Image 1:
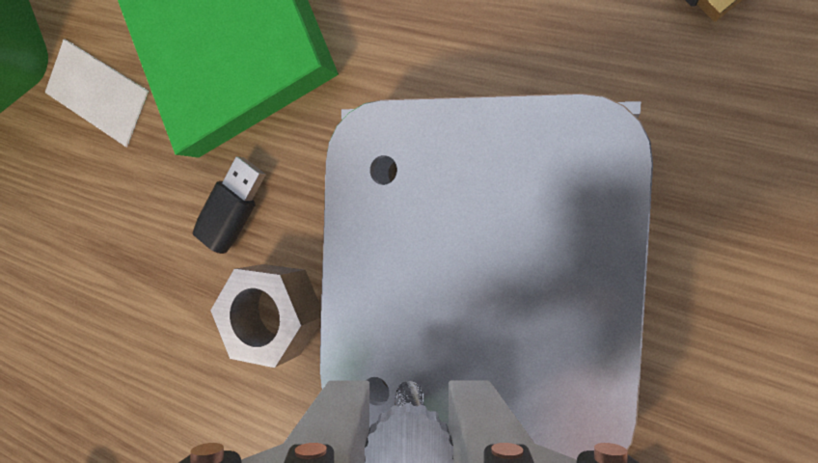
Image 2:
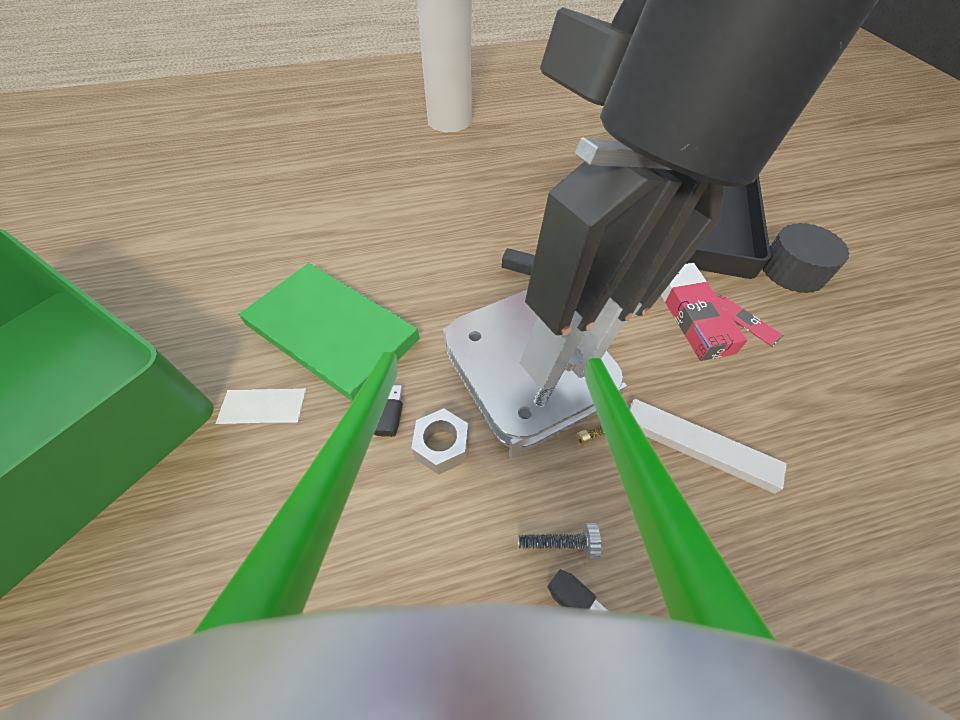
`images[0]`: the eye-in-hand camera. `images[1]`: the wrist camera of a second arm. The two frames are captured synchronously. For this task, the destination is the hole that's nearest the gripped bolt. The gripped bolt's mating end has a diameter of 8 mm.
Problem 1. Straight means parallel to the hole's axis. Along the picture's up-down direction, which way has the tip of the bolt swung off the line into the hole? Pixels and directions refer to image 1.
Downward

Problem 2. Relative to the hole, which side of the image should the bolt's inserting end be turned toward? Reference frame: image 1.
Right

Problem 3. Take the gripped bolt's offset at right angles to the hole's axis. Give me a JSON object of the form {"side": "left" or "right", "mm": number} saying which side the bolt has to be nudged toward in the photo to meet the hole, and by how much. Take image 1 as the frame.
{"side": "left", "mm": 11.0}

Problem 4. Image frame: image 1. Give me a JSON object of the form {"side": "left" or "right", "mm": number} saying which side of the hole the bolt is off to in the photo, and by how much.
{"side": "right", "mm": 11.0}

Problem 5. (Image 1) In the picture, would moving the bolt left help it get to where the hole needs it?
Yes
